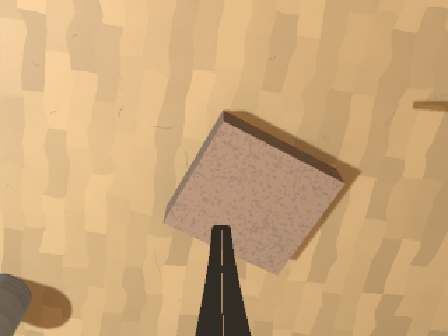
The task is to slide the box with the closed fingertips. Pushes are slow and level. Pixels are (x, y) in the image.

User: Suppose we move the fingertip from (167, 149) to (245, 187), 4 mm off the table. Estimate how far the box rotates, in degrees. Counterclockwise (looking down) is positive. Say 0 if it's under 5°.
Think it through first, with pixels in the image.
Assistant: In the image, it goes mostly right.
The center of mass is at (251, 195). Projected to the push's height, it's at (250, 190).
The push's line passes through the center of mass.
Pushing right, through the center of mass, slides it with almost no turn.
Answer: 0
